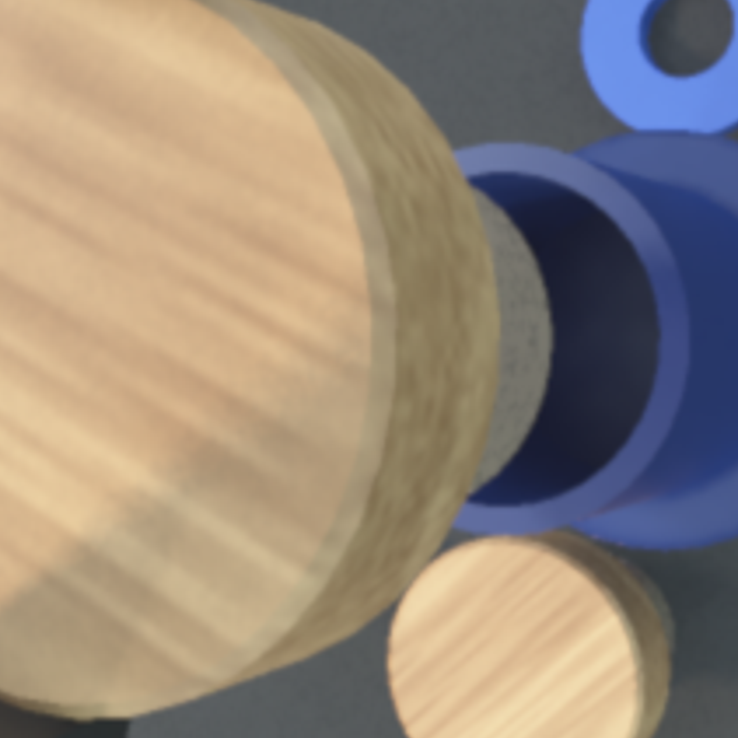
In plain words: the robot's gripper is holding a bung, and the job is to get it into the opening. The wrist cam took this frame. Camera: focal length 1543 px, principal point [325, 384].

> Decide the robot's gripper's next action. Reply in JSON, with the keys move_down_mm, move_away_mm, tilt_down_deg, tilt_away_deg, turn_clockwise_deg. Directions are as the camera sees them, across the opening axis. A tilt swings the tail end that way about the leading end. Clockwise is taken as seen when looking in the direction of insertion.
{"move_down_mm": 0.0, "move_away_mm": -0.1, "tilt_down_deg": 0, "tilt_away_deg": 0, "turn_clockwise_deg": 0}
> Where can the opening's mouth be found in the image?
[495, 340]
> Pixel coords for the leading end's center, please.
[383, 340]
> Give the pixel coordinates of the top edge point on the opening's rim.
[496, 171]
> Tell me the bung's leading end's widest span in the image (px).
353
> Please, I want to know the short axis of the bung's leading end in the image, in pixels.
315
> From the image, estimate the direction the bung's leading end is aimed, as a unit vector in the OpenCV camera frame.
[0.48, -0.03, 0.88]
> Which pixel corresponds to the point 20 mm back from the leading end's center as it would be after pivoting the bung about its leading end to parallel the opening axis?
[260, 339]
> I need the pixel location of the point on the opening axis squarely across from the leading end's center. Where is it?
[384, 340]
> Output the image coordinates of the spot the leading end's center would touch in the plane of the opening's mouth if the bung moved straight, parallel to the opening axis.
[495, 340]
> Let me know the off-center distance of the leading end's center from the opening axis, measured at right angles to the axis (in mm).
0.1
